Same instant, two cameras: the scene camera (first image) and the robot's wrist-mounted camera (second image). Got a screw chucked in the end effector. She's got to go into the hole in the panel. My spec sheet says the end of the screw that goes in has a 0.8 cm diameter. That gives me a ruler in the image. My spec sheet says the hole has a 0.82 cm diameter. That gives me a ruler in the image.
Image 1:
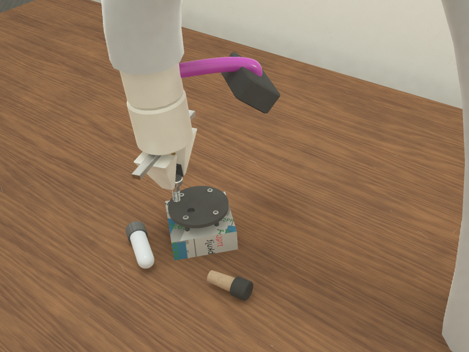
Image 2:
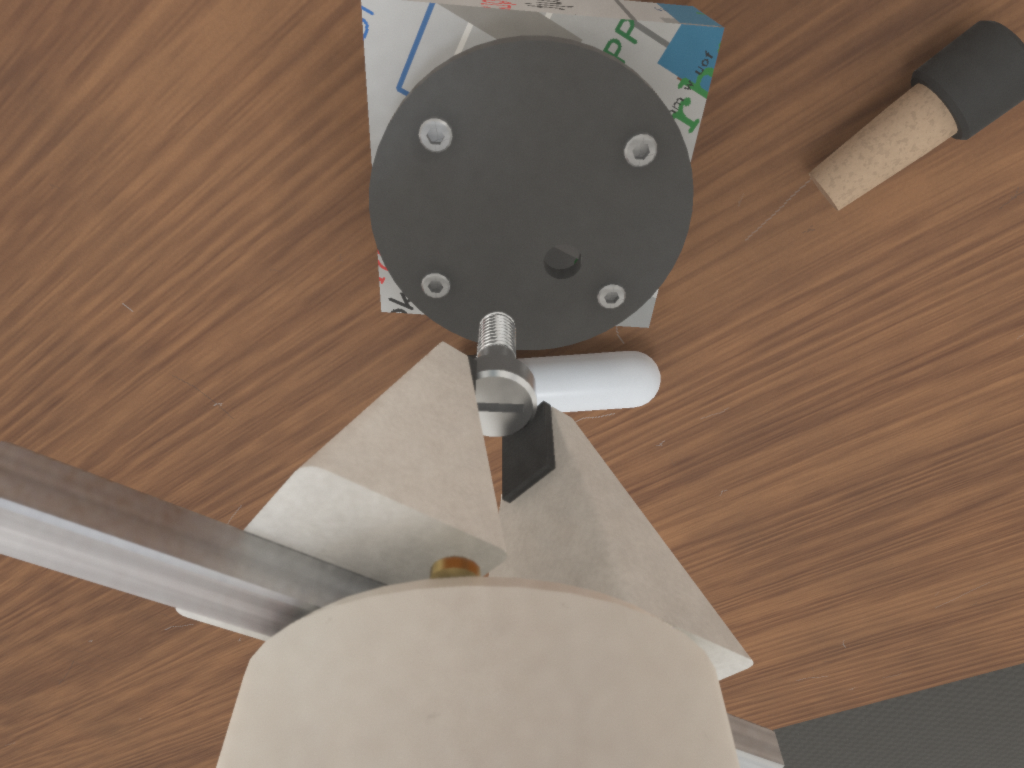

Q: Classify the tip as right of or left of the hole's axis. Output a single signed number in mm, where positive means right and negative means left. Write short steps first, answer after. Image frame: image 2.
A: Tip at (497, 326), hole at (562, 262)
Gap along the axis ≈ 6.8 mm
Pushed straight in, it lands at (497, 310)
Its miss has a component of 67.4 px left
Scale that way ≈ 4.58 px/mm
Offset = 67.4 / 4.58 = 14.7 mm
Final answer: -14.7

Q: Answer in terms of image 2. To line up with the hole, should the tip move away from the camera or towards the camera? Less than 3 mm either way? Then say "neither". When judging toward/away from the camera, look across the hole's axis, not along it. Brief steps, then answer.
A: Image 2: tip at (497, 326), hole at (562, 262)
Image 1: tip at (176, 199), hole at (190, 210)
Let g be the gap along the axis, d the offset away from image 2's camera, and s the offset to the right in image 2
s ≈ -14.7 mm
In image 2 it looks 11.3 mm out along the axis: 0.47 g + 0.88 d + 0.1 s = 11.3
In image 1 it looks 13.2 mm out along the axis: 0.77 g - 0.12 d - 0.63 s = 13.2
Solving: g = 6.8 mm, d = 10.9 mm
Final answer: Towards

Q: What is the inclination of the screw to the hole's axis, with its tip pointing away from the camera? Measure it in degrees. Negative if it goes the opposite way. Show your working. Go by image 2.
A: Tip at (497, 326)
20 mm back along its center line: (495, 380)
If it were straight, that would be at (496, 385)
The difference has a component of 5.0 px towards the camera
At about 4.11 px/mm, that's 5.0 / 4.11 = 1.2 mm
Its rear end leans asin(1.2 / 20) = 3° that way, so its tip points away from the camera
Final answer: 3
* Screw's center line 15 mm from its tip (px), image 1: (175, 188)
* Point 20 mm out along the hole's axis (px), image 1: (189, 195)
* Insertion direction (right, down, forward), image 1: [0.05, 0.80, 0.60]
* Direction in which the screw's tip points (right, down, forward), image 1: [-0.01, 0.81, 0.59]
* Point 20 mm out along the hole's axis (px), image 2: (570, 312)
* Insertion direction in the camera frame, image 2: [-0.01, -0.63, 0.78]
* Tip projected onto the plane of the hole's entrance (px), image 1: (177, 204)

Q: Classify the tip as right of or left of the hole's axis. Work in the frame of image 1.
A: Left

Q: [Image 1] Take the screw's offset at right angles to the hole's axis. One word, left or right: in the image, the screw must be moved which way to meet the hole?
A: right
